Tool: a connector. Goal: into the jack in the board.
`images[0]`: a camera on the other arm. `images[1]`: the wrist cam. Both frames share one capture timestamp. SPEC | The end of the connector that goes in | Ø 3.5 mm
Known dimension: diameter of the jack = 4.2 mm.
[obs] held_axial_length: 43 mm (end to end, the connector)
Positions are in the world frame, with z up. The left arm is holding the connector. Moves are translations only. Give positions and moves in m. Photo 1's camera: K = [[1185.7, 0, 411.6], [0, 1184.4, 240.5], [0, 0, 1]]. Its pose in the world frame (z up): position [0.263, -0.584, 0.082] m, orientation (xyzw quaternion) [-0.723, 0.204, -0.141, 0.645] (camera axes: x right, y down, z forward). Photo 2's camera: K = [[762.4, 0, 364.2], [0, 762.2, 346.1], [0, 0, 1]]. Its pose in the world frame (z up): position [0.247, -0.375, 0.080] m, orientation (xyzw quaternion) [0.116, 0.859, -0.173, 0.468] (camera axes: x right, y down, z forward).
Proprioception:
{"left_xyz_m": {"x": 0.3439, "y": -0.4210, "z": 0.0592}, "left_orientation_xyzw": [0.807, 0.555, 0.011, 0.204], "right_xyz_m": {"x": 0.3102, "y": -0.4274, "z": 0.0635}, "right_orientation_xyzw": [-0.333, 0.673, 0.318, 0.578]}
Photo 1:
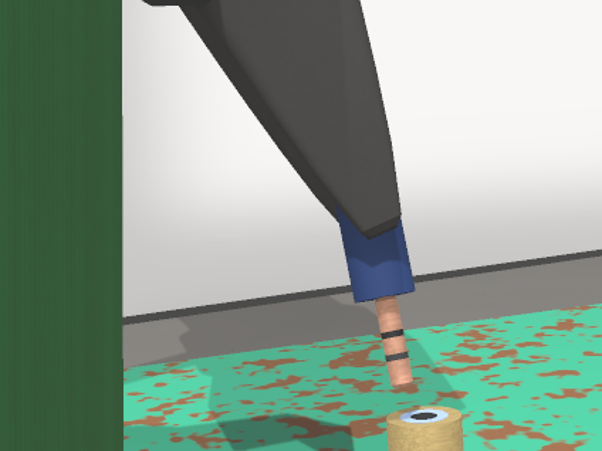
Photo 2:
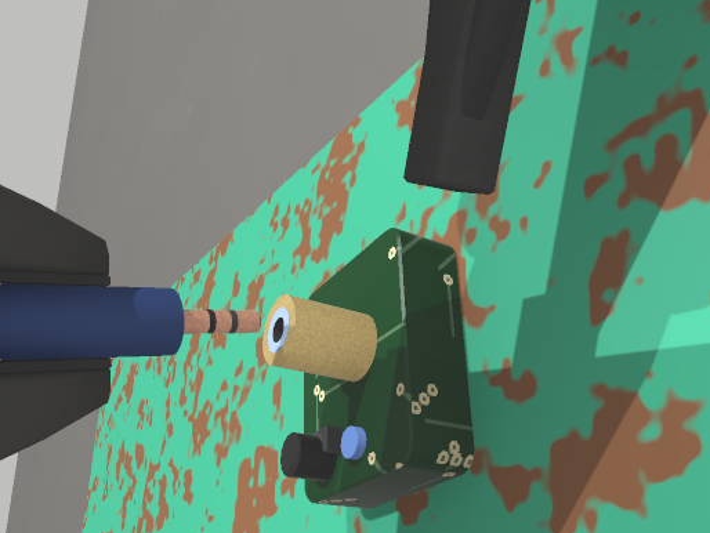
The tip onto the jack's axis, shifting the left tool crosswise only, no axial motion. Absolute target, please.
{"x": 0.3468, "y": -0.4219, "z": 0.0592}
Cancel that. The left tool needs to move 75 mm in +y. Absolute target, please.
{"x": 0.3439, "y": -0.3460, "z": 0.0592}
